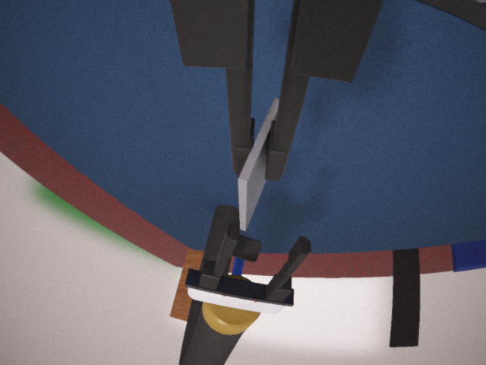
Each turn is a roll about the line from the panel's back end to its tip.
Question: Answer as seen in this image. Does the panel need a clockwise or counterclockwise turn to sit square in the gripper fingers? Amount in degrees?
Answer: 15° counterclockwise
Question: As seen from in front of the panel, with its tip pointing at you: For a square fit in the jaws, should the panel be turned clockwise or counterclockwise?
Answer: clockwise
